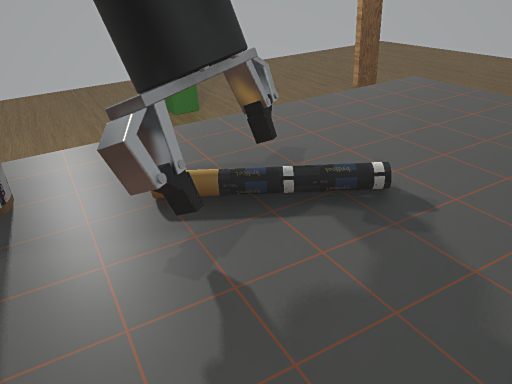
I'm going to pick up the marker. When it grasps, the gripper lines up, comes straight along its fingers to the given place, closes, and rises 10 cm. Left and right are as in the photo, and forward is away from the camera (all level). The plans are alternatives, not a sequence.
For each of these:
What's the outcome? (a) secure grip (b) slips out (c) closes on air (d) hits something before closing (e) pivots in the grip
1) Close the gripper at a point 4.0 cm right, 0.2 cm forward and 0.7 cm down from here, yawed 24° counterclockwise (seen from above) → a
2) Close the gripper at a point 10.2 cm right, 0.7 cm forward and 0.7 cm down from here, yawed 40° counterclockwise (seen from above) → c
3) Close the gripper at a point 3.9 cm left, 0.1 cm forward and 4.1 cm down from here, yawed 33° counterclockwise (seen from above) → d
